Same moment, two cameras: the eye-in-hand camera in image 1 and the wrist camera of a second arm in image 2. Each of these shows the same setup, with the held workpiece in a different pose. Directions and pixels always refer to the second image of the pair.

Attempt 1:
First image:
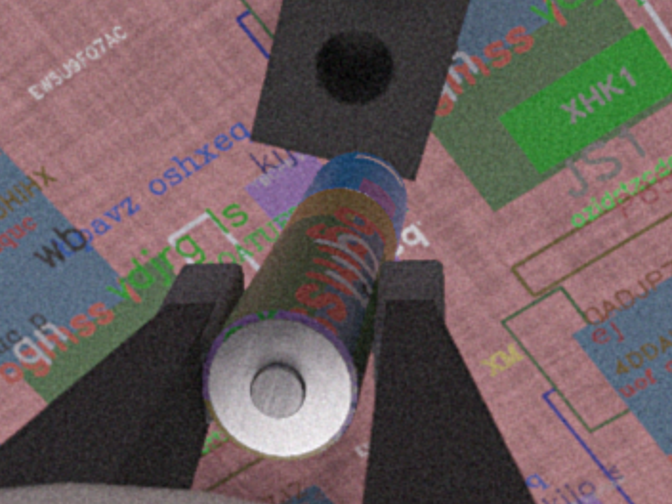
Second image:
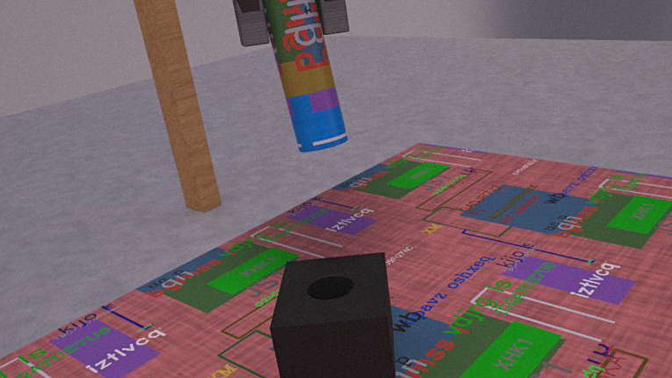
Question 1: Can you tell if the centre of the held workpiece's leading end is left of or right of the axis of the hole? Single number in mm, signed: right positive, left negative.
6.5
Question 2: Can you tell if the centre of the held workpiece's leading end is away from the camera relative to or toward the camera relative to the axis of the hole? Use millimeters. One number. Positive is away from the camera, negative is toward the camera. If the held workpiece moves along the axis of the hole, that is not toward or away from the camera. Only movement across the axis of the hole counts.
-1.7
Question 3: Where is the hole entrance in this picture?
(330, 286)
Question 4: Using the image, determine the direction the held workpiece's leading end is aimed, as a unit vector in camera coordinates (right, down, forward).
[0.21, 0.93, 0.29]

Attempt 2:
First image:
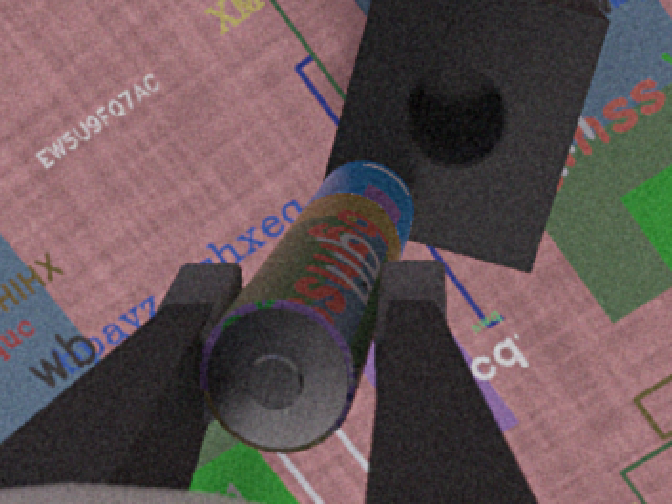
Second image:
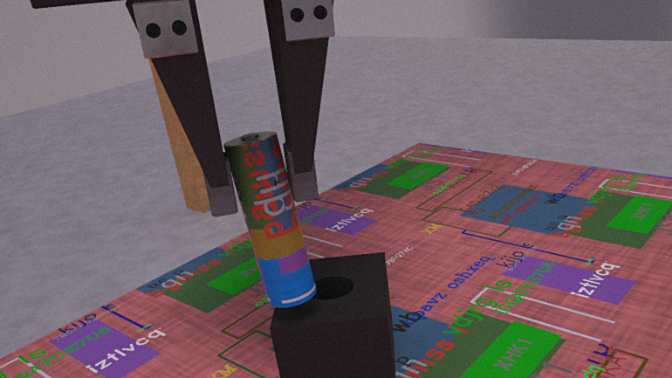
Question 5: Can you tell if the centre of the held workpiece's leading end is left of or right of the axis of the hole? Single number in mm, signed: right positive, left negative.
-17.2
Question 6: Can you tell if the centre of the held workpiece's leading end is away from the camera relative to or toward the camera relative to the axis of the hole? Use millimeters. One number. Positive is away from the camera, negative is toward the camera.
-19.1
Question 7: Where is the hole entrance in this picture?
(330, 286)
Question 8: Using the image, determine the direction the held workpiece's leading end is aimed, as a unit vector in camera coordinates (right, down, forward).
[0.18, 0.91, 0.37]

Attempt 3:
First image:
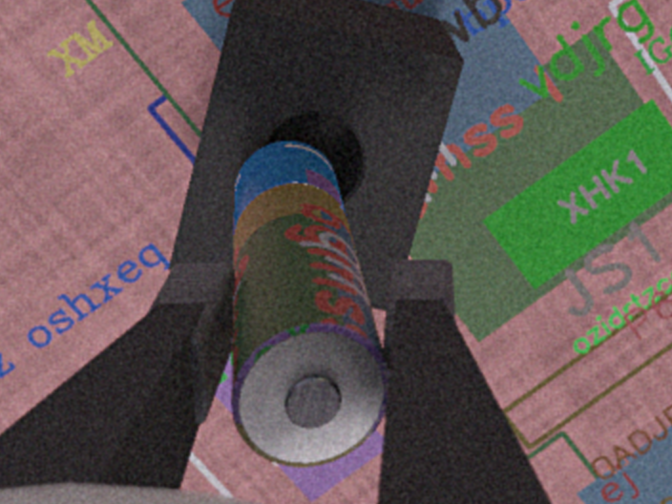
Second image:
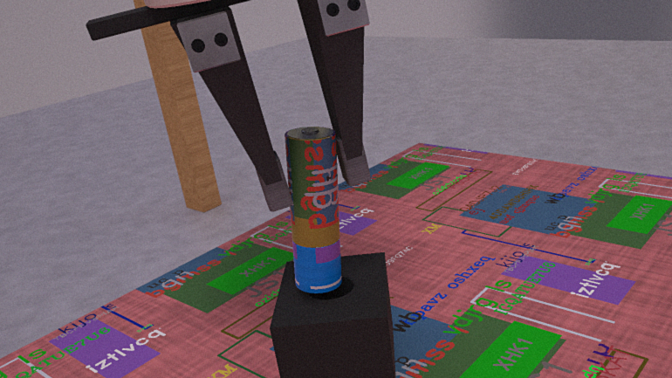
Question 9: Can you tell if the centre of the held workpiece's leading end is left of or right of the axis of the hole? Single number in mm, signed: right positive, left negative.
-5.0
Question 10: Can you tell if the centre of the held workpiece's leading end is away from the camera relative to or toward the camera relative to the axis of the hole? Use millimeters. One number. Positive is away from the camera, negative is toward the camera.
-3.9
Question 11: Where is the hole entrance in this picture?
(330, 286)
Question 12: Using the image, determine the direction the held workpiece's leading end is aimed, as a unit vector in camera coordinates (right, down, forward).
[0.01, 0.91, 0.42]

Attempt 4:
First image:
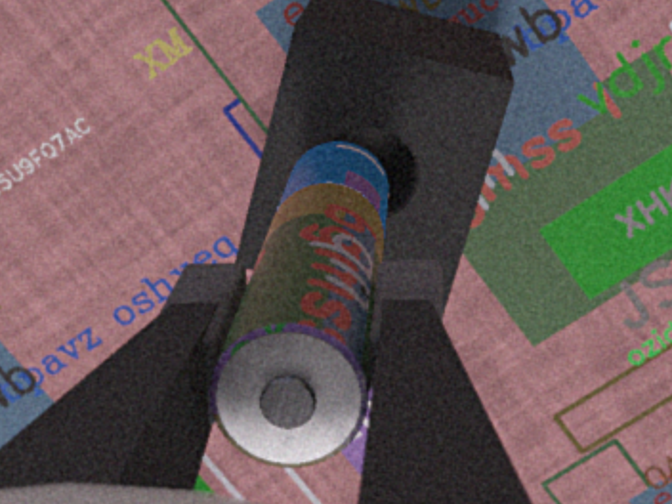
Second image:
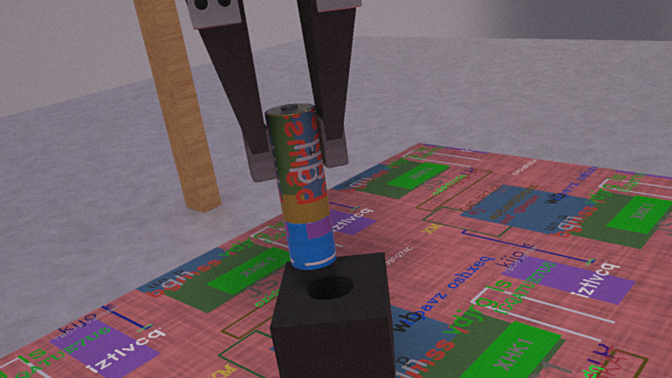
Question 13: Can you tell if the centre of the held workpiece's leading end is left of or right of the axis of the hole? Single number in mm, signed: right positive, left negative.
-5.4
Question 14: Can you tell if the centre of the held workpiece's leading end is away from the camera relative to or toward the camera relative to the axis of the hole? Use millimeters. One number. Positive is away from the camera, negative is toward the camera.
2.1
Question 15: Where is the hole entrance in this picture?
(330, 286)
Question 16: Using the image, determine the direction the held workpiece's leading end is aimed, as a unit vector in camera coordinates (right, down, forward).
[0.10, 0.91, 0.41]
